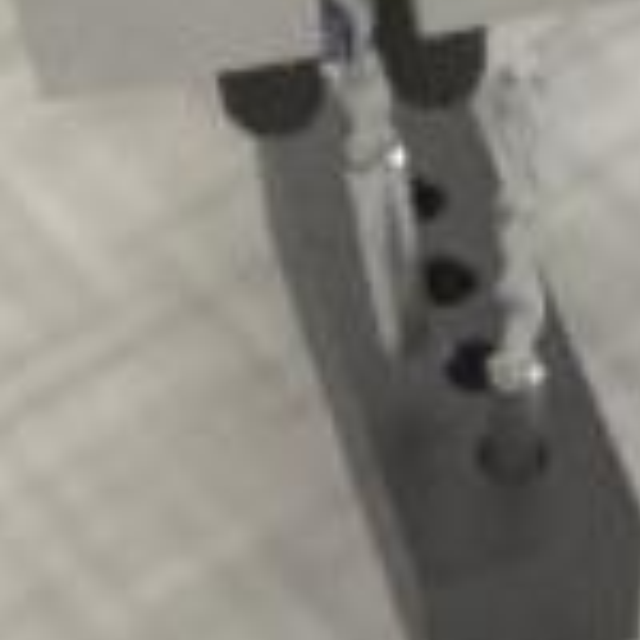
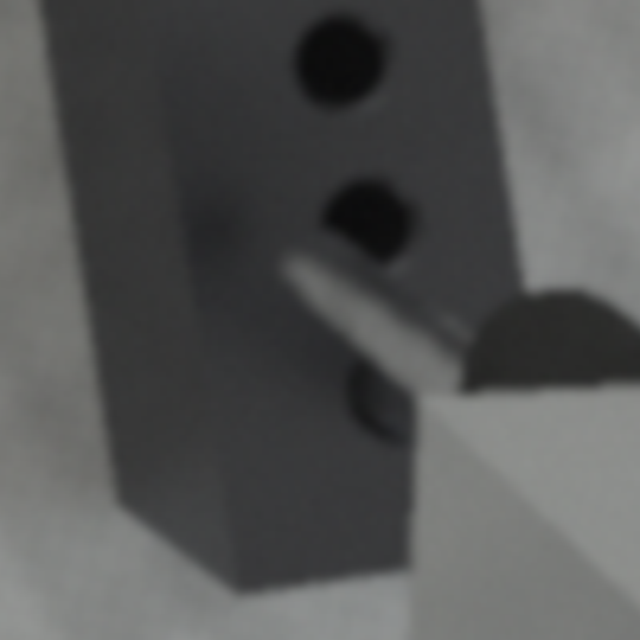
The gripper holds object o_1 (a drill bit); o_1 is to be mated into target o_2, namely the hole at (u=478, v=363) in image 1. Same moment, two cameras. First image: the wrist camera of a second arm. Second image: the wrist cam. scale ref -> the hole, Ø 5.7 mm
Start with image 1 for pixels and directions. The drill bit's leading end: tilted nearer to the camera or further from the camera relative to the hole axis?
further
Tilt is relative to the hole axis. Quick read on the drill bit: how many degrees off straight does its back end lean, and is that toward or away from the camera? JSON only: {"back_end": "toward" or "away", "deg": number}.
{"back_end": "toward", "deg": 7.5}
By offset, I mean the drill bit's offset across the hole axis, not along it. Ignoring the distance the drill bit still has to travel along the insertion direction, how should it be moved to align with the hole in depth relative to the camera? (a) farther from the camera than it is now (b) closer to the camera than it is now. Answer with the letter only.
a
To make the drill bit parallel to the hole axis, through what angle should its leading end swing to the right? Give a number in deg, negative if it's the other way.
-3.4
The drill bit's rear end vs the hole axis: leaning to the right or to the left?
left
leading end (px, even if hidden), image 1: [406, 339]
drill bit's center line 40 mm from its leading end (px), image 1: [358, 66]
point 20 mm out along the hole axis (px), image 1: [477, 221]
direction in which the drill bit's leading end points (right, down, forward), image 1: [0.08, 0.46, 0.89]
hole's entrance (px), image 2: [371, 228]
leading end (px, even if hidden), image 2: [314, 263]
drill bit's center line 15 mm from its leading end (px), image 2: [420, 347]
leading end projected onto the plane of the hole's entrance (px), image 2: [267, 245]
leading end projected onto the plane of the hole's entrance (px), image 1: [408, 382]
